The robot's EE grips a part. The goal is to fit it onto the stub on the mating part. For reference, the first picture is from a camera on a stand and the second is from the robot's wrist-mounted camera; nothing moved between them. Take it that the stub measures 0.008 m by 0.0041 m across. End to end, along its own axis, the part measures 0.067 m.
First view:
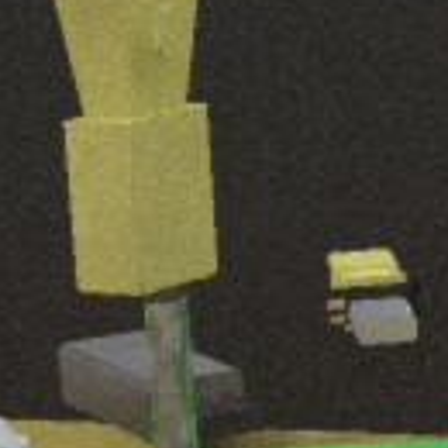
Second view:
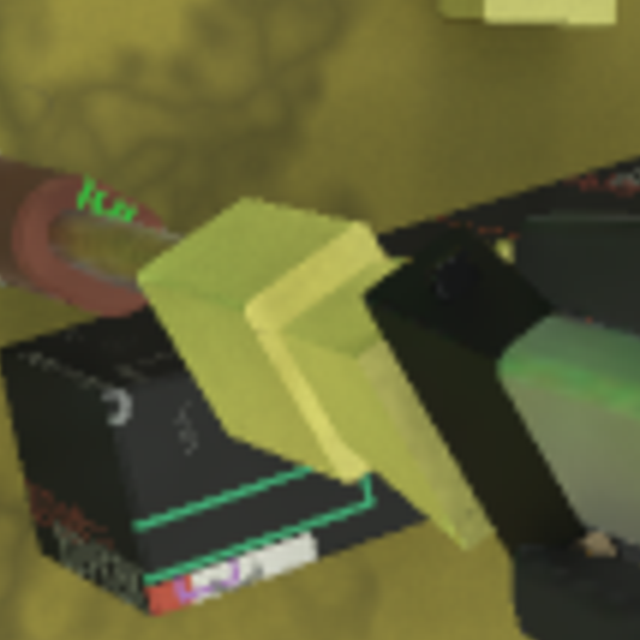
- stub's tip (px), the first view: (165,296)
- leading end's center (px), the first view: (147,283)
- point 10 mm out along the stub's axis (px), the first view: (159,206)
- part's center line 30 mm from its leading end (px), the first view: (127,5)
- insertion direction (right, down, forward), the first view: [0.11, 0.96, 0.27]
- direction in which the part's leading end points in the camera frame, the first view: [0.11, 0.96, 0.27]
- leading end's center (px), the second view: (239,316)
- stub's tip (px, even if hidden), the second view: (240,288)
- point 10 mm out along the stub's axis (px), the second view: (299,305)
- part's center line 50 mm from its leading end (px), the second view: (604,430)
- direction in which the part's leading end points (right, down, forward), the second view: [-0.49, 0.00, 0.87]
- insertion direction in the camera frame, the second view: [-0.49, 0.00, 0.87]
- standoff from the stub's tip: 1.6 mm
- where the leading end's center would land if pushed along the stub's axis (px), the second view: (229,314)
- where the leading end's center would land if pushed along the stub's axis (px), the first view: (148,297)

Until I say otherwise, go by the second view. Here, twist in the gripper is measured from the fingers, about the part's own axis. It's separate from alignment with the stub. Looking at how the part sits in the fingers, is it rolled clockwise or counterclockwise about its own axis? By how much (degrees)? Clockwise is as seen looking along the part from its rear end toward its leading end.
counterclockwise, 31.2 deg

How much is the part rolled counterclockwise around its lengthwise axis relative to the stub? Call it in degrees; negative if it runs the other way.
-31.1
